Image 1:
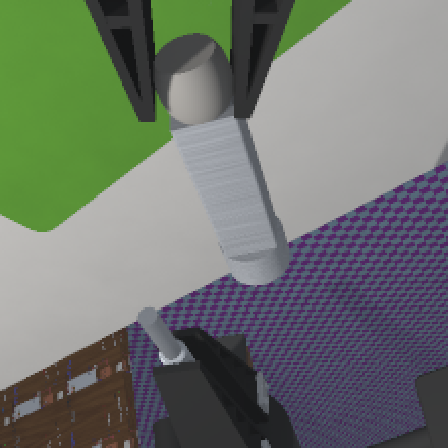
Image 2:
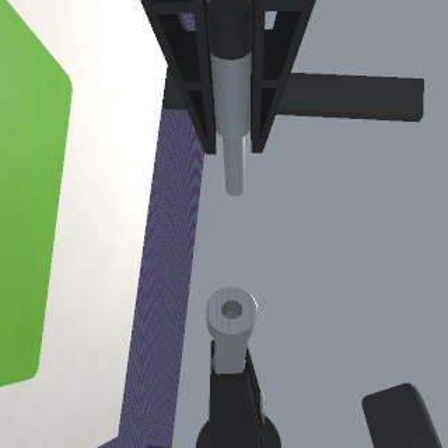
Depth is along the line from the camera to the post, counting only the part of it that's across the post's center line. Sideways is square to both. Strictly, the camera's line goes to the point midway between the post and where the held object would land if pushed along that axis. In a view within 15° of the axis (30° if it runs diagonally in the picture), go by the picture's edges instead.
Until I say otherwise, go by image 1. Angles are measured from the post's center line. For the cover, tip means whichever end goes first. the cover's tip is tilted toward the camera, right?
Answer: yes
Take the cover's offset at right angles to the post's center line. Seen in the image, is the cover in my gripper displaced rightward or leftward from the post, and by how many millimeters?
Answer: Rightward, 39.2 mm
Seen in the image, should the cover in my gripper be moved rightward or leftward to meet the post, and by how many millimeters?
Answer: Leftward, 39.2 mm
